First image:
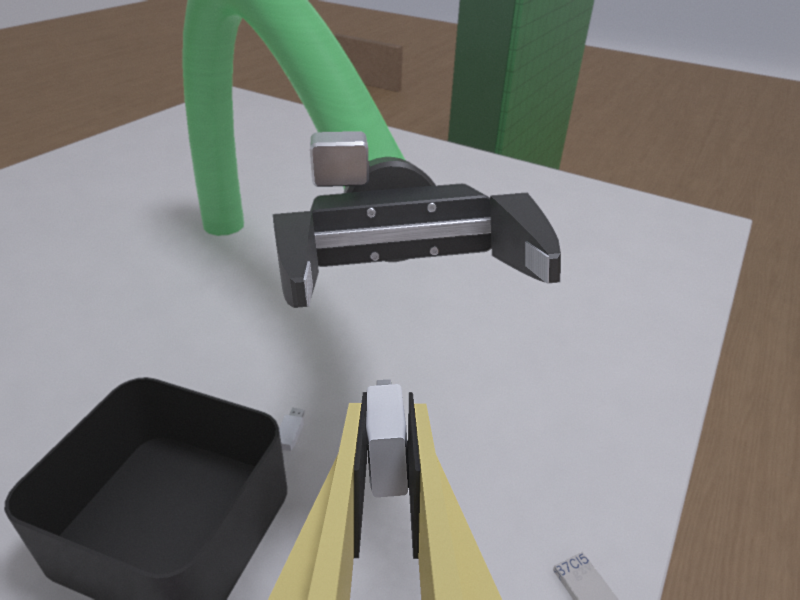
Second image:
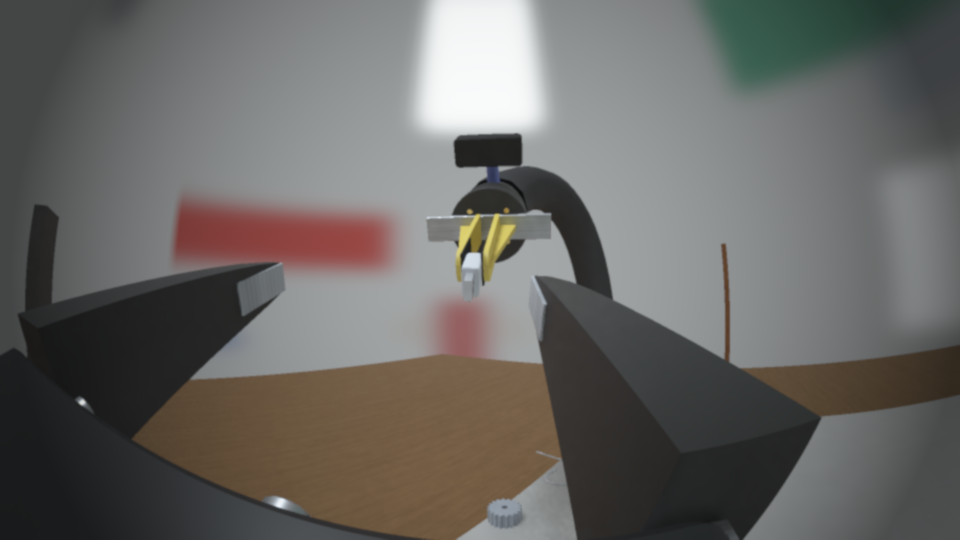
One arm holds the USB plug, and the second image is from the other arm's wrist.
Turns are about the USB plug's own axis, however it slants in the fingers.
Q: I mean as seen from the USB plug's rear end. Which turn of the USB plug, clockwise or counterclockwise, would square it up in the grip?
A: Clockwise

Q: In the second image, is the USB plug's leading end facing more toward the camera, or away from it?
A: Toward

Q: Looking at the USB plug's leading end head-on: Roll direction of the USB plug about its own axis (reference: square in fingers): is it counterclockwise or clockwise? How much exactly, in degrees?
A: Clockwise, 4°

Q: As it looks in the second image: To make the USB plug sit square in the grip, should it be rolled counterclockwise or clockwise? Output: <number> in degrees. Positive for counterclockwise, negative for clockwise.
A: 4
